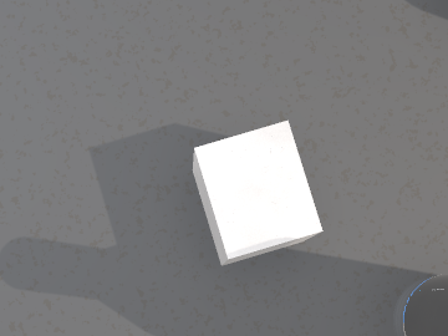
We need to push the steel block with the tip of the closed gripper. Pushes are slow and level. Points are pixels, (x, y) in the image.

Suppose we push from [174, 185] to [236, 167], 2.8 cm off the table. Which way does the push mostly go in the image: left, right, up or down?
right

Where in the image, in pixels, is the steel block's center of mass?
[252, 198]

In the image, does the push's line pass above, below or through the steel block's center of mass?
Above it

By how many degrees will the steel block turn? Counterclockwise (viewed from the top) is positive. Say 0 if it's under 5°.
-29
